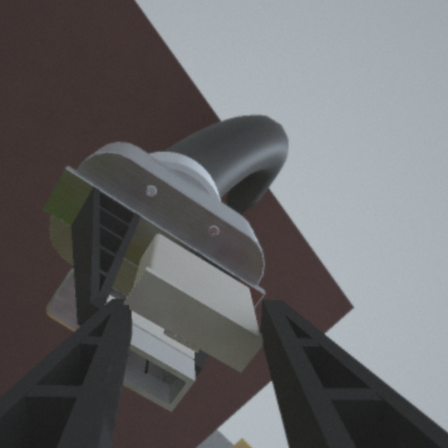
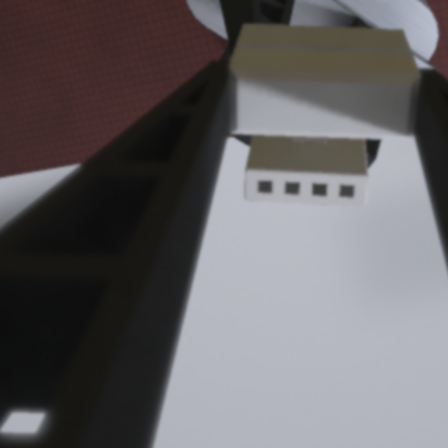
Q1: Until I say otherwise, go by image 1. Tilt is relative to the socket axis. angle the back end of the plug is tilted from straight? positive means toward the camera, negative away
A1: -3°
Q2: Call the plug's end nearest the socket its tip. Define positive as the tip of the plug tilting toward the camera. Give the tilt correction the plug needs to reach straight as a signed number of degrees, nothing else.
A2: -3
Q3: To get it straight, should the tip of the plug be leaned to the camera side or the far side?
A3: Lean it 3° to the far side.
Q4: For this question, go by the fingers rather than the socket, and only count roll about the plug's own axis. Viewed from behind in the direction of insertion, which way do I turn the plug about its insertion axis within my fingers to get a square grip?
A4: Anticlockwise
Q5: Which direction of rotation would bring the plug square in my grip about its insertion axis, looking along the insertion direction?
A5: Counterclockwise
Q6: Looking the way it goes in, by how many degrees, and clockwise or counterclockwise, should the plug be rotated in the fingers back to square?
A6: It should be rotated 32° counterclockwise back to square.
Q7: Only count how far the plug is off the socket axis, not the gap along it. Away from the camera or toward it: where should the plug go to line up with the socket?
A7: Away from it
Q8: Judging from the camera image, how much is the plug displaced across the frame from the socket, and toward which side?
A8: 13.0 mm toward the right
